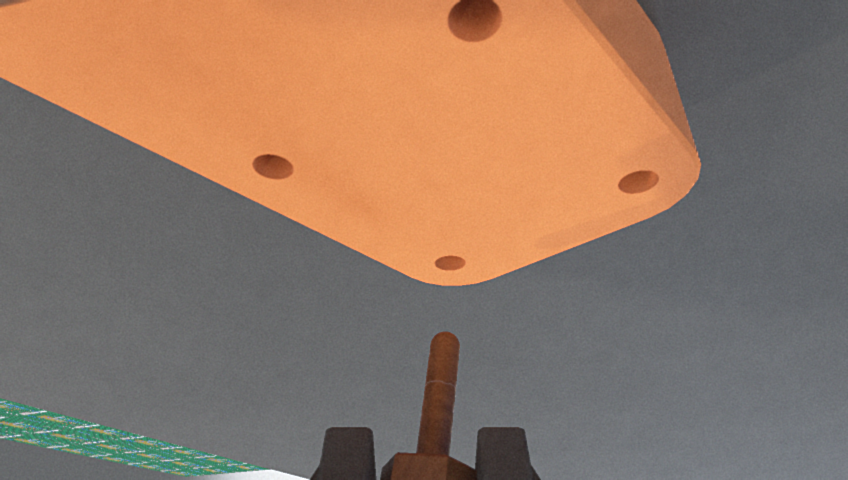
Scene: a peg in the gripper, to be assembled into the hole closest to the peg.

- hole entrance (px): (450, 263)
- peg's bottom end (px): (446, 333)
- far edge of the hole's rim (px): (450, 270)
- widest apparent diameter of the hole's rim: 31 px
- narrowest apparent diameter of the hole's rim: 15 px
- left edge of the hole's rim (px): (434, 263)
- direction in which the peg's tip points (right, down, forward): [0.12, -0.78, 0.61]
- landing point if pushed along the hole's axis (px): (445, 270)
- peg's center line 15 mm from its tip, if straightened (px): (448, 414)
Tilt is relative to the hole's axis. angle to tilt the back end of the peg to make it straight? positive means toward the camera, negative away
-8°
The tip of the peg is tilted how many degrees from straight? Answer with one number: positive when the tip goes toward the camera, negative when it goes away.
-8°
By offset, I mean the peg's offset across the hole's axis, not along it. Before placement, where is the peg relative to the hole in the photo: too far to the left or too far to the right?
It's too far to the left.
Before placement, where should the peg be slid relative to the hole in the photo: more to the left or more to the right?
It should be slid more to the right.
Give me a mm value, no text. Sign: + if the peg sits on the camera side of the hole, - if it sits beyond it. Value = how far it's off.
-2.8
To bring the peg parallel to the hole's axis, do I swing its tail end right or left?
right
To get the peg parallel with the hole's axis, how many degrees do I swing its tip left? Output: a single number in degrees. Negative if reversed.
7
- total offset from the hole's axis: 0.30 cm
